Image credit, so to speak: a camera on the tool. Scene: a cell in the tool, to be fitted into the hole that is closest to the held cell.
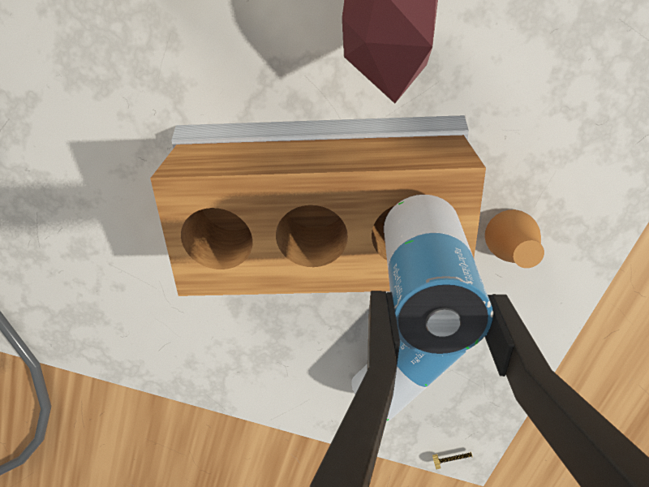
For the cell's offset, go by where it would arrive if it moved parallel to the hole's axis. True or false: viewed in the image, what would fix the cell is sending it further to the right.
False
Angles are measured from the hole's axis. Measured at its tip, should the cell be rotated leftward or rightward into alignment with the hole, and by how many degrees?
Leftward, 2°
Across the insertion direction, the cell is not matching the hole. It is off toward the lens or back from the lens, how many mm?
Toward the lens, 4.1 mm.
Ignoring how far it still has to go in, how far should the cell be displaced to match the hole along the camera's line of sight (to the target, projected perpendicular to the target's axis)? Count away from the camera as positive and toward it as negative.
+4.1 mm
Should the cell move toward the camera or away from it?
away
